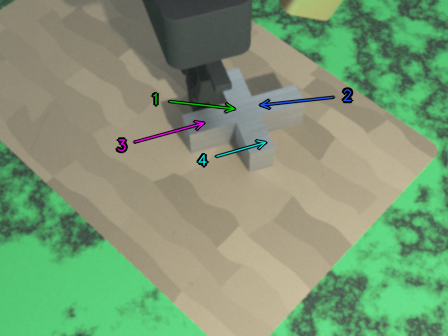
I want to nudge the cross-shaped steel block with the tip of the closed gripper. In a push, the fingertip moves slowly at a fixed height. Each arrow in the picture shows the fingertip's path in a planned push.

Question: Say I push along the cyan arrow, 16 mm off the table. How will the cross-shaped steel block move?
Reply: It slides, and turns counterclockwise by about 25° (seen from above).
